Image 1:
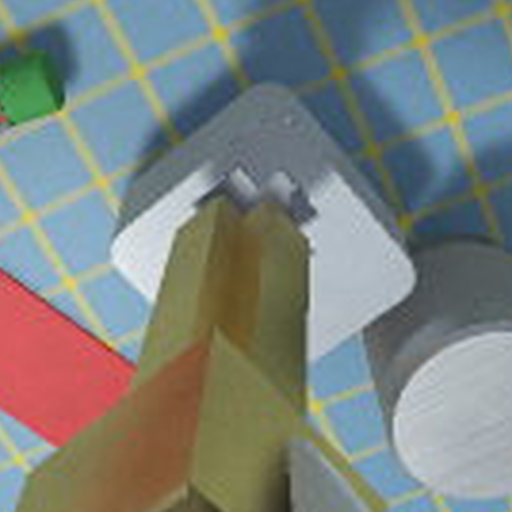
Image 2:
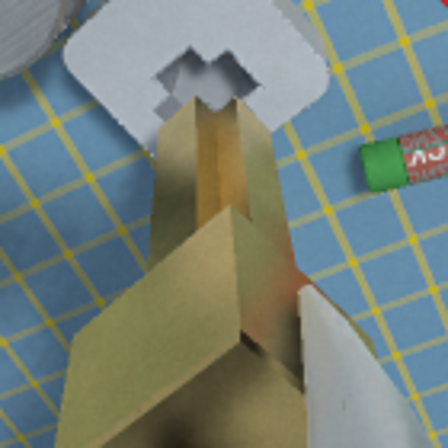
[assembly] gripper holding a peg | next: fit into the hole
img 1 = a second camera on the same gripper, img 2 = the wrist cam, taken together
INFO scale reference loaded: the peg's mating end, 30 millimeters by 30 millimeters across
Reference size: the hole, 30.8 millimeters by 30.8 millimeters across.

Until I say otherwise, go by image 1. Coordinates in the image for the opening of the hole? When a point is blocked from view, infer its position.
(254, 228)

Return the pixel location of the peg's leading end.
(241, 255)

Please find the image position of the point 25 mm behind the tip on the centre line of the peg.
(234, 303)

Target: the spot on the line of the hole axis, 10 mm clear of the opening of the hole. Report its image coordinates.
(256, 243)

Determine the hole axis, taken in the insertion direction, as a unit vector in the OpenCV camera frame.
[-0.01, -0.61, 0.79]

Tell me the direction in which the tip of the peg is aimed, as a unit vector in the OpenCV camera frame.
[0.08, -0.59, 0.80]

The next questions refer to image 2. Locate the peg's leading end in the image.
(213, 146)

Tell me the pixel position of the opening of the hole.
(205, 99)

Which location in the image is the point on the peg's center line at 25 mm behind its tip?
(215, 185)

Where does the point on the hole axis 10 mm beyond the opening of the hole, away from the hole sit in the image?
(203, 110)

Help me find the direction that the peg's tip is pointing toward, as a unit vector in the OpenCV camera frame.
[-0.05, -0.58, 0.81]

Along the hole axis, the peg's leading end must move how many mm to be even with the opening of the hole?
26.8 mm

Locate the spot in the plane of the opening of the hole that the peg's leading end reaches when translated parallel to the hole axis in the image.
(219, 112)

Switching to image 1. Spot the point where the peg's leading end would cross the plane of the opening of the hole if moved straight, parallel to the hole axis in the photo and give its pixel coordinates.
(238, 212)

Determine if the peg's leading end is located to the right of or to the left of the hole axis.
Left

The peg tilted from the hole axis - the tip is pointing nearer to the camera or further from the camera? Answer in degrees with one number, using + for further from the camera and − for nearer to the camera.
1.2

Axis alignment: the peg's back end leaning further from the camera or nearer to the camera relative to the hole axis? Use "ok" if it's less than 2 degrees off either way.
ok

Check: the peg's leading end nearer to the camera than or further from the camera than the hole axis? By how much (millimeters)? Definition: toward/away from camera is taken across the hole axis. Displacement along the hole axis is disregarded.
Nearer, 4.9 mm

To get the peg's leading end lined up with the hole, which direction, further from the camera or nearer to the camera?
Further

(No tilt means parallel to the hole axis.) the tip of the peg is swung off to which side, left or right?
right

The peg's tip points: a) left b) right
b
